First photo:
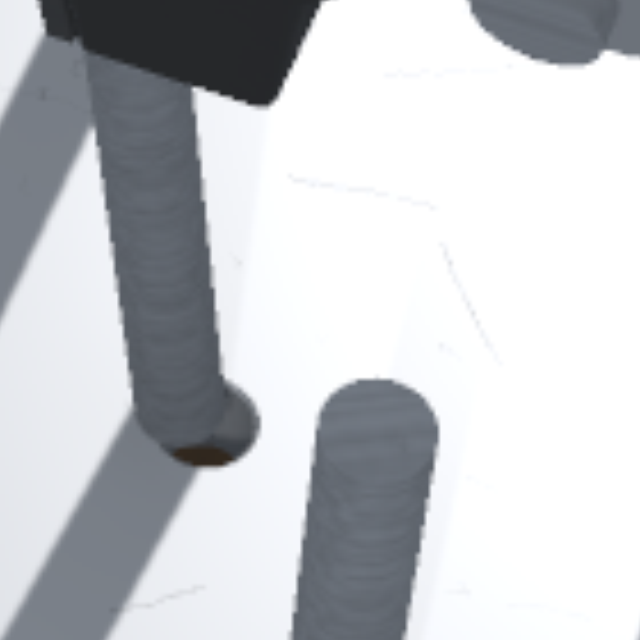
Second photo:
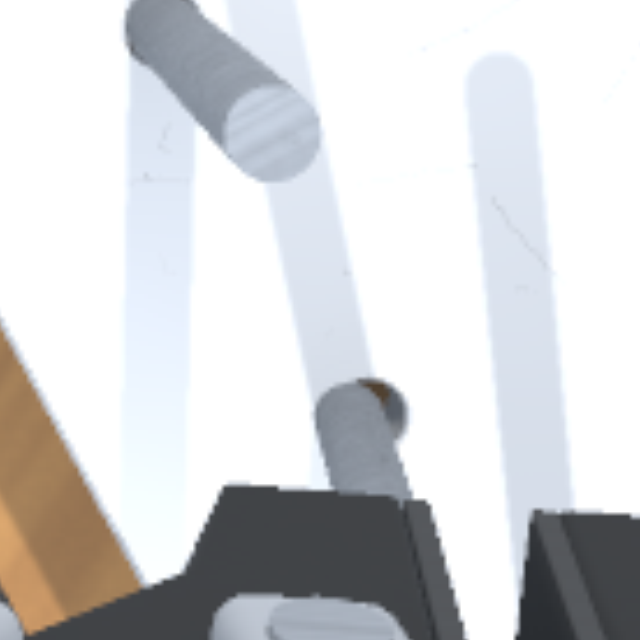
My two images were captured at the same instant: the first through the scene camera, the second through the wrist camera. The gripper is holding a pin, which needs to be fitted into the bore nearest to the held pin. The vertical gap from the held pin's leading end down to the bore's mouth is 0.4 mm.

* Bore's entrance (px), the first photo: x=206, y=422
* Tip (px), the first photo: x=180, y=406
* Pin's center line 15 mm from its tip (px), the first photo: x=159, y=242
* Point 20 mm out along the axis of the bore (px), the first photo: x=225, y=186
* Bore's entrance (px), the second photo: x=369, y=417
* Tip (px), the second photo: x=348, y=416
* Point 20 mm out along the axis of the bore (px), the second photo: x=437, y=508
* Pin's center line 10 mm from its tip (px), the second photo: x=365, y=470
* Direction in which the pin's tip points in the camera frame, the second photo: [0.05, -0.17, 0.98]
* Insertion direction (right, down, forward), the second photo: [-0.03, -0.10, 0.99]
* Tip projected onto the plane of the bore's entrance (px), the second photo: x=347, y=415
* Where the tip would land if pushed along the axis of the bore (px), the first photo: x=179, y=410
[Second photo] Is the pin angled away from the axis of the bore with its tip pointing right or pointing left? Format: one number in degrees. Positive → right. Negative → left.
+5
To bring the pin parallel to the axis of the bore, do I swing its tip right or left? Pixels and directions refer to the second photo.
Left
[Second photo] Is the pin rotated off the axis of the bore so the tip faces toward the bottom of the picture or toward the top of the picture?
Up
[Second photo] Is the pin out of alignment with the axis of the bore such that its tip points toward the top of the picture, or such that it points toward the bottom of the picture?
Up
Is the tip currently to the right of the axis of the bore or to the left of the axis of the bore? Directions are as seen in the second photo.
Left
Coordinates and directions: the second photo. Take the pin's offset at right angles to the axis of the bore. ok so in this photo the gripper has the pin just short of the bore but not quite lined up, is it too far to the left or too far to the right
too far to the left
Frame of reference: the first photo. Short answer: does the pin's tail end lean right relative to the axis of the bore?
No
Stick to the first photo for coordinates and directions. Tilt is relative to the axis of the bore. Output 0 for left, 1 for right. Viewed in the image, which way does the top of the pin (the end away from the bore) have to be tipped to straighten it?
1
